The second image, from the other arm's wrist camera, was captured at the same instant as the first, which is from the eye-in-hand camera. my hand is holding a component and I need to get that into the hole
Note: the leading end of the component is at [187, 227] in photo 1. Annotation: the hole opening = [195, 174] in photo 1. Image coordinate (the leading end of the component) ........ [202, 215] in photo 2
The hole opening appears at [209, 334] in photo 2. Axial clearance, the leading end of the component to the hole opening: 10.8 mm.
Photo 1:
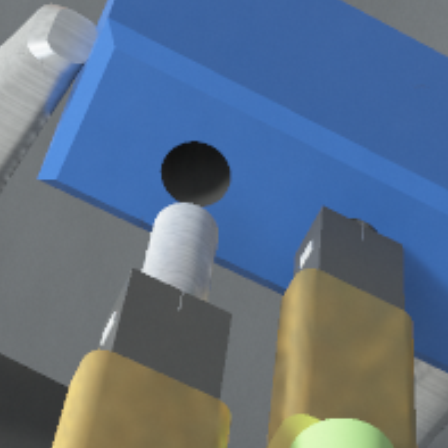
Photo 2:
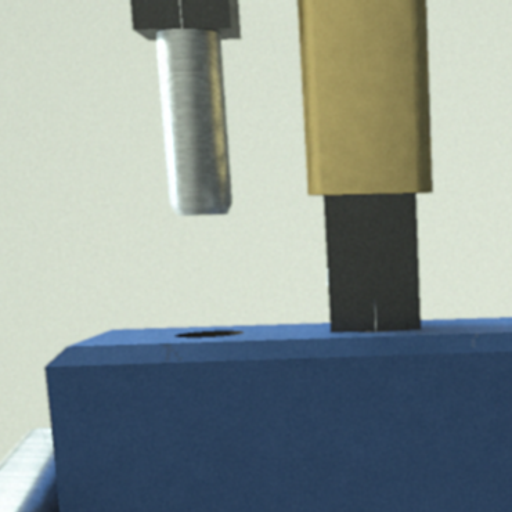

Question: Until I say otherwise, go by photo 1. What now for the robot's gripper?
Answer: It's lined up and straight, so push it straight in.
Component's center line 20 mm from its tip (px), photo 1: [162, 348]
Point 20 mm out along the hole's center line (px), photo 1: [173, 280]
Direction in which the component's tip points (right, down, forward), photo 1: [0.03, -0.62, 0.78]
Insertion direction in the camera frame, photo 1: [0.03, -0.62, 0.78]
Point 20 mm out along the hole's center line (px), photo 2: [192, 110]
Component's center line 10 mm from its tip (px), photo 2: [193, 101]
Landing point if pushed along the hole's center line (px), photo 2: [211, 333]
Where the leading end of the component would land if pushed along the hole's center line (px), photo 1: [198, 173]

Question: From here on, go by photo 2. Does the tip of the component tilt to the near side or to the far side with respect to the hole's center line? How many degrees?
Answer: 0.0°
